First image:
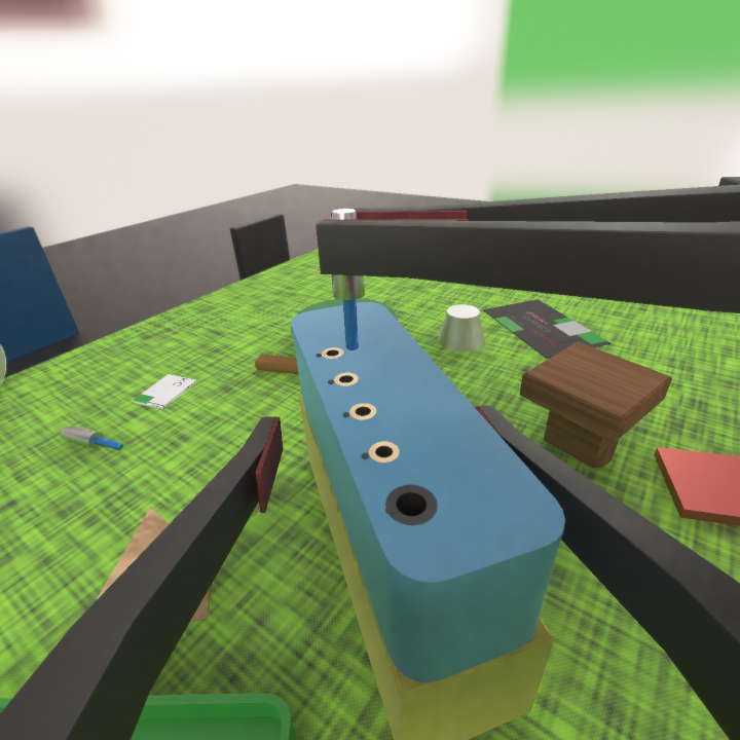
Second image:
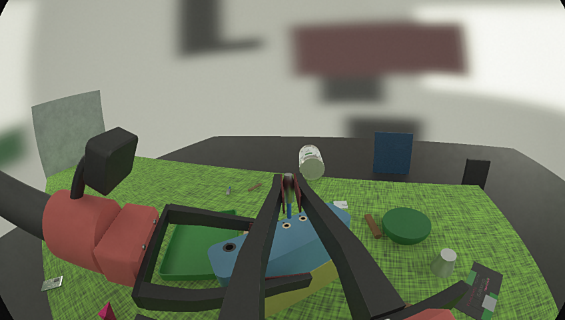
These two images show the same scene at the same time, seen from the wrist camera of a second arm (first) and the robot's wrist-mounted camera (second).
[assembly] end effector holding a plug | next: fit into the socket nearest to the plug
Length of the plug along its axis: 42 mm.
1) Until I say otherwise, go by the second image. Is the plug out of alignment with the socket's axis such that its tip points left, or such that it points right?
Left
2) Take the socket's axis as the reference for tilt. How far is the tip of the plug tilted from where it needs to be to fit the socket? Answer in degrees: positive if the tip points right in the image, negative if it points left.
-3°
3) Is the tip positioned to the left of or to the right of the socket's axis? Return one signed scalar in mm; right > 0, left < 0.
+3.1
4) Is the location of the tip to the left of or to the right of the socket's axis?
Right
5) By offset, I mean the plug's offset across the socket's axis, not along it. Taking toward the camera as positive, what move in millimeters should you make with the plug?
-2.0 mm
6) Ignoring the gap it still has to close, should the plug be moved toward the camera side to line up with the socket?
No
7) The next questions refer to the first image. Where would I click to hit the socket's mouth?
(346, 379)
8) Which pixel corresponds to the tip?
(352, 348)
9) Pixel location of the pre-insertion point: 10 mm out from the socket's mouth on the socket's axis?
(343, 352)
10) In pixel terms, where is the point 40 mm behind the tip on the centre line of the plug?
(344, 217)
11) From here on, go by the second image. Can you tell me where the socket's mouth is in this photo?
(286, 225)
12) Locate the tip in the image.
(289, 218)
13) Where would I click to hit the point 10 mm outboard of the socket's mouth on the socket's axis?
(285, 216)
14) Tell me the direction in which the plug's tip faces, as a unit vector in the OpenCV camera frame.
[0.03, 0.95, 0.30]
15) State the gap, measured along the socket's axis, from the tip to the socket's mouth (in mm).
9.8 mm
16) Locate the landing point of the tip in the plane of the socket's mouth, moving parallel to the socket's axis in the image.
(290, 226)
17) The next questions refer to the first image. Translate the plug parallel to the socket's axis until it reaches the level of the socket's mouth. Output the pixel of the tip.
(354, 374)
